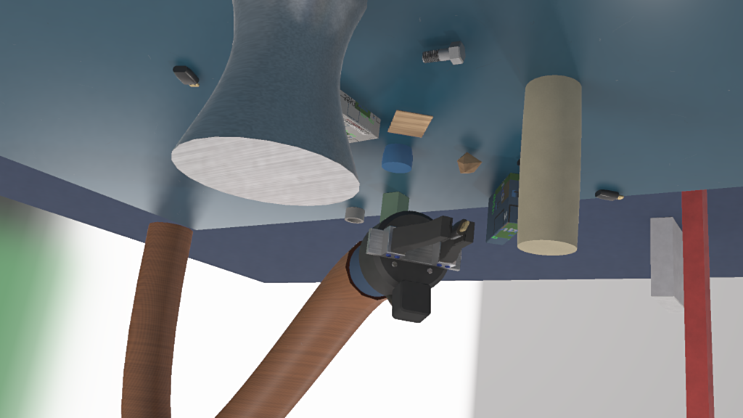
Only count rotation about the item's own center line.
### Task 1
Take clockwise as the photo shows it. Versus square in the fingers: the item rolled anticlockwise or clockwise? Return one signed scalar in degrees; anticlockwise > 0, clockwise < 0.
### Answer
-21.3
